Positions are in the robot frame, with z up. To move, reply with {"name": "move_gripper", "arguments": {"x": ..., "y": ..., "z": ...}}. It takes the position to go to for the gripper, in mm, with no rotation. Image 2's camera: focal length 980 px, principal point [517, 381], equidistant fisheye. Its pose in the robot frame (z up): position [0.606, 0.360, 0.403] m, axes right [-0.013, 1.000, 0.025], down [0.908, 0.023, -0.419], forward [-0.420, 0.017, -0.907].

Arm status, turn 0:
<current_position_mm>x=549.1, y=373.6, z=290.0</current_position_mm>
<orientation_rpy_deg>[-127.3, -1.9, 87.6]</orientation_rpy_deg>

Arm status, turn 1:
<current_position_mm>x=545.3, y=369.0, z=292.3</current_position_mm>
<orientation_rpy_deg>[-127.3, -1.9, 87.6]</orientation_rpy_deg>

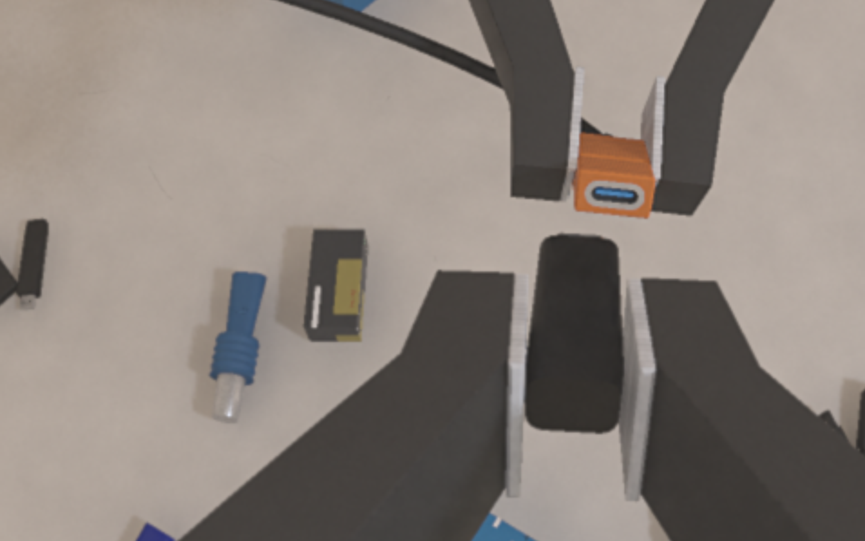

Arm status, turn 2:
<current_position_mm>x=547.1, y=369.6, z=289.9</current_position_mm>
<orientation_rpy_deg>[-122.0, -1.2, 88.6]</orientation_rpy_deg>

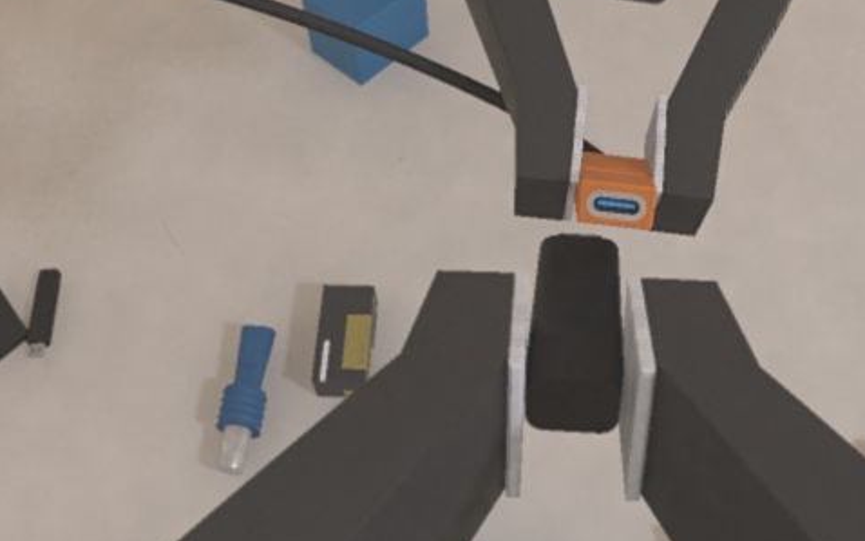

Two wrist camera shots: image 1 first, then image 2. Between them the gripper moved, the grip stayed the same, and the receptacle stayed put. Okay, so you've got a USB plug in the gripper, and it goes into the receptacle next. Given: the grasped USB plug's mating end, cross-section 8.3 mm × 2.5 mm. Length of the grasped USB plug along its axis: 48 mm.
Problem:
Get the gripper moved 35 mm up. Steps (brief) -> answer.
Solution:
Now at x=547.1, y=369.6, z=289.9
Move by x=0.0, y=0.0, z=35.0
x: 547.1 + 0.0 = 547.1
y: 369.6 + 0.0 = 369.6
z: 289.9 + 35.0 = 324.9
So: {"name": "move_gripper", "arguments": {"x": 547.1, "y": 369.6, "z": 324.9}}
